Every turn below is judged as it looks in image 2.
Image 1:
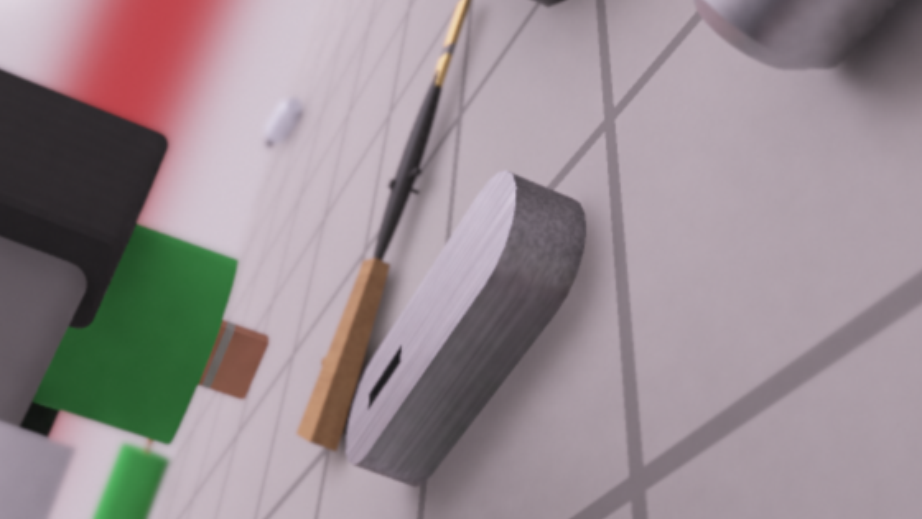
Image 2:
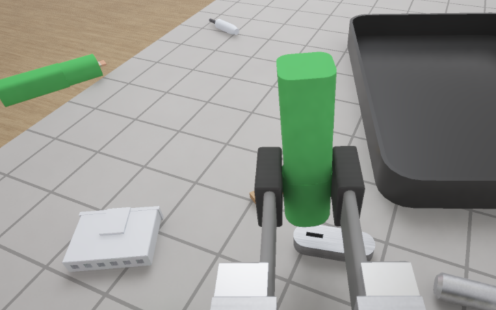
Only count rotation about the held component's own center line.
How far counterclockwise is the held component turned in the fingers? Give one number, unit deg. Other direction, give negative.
4.5
